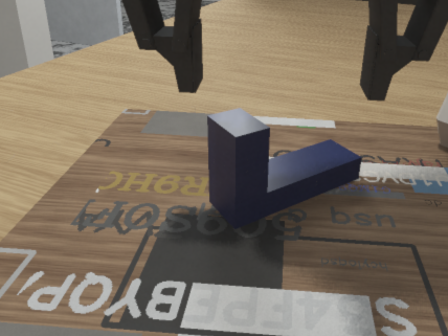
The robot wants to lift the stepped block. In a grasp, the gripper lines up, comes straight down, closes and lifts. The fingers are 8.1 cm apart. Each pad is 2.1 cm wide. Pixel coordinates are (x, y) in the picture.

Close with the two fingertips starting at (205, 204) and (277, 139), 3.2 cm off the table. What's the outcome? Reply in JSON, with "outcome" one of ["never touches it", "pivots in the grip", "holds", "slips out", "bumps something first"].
{"outcome": "holds"}
